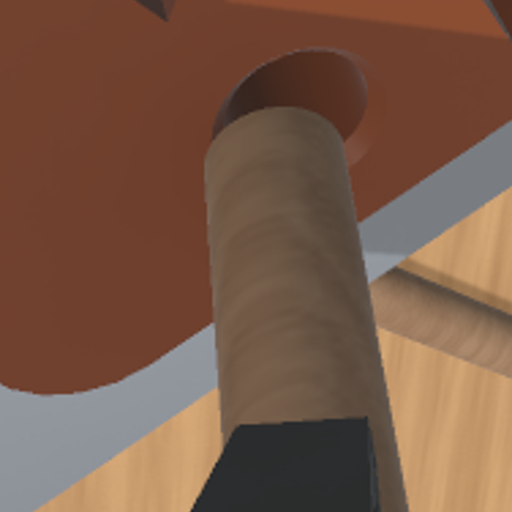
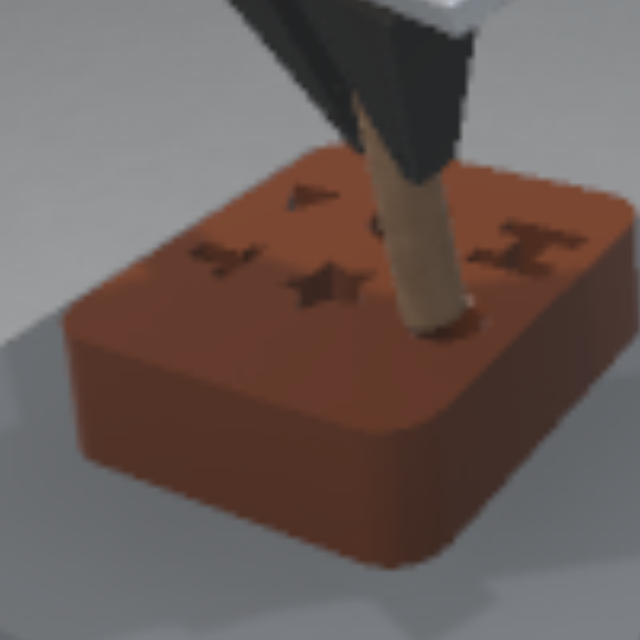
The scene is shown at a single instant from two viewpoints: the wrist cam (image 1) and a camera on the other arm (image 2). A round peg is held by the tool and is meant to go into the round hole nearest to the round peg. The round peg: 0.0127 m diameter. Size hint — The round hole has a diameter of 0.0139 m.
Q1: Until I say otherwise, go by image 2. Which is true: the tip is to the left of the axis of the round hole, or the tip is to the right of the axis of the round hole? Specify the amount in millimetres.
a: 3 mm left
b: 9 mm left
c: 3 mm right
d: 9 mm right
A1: a
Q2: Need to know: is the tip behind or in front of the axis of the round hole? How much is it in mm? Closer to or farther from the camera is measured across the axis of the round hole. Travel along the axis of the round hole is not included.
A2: in front, 2 mm
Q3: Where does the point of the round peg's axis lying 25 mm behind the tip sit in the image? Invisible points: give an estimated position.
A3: (409, 194)
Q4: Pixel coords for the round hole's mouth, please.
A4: (448, 317)
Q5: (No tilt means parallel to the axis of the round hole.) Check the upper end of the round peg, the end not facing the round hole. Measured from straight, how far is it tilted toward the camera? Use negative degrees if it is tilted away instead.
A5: 4°
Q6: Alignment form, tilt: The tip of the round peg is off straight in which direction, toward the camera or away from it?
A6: The tip is off straight by 4° away from the camera.
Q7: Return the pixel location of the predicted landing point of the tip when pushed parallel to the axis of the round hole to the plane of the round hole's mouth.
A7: (434, 324)
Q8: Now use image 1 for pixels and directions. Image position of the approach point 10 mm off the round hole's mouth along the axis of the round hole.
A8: (329, 202)
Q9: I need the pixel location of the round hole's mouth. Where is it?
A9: (301, 121)
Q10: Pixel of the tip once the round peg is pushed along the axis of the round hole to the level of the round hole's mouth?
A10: (266, 134)
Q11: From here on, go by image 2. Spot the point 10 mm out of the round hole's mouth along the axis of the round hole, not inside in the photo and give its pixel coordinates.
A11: (445, 270)
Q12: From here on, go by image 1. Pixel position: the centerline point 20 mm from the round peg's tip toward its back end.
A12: (298, 356)
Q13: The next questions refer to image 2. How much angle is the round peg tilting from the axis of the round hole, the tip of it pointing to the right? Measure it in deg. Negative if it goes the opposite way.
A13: 7
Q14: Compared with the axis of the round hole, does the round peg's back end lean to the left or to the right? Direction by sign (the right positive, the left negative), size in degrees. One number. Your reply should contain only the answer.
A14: -7
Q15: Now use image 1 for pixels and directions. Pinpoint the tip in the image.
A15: (274, 161)
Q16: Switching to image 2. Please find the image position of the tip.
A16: (433, 308)
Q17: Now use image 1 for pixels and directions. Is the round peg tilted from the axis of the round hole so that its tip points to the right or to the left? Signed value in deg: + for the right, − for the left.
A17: 8
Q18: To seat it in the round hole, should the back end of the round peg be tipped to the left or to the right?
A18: right
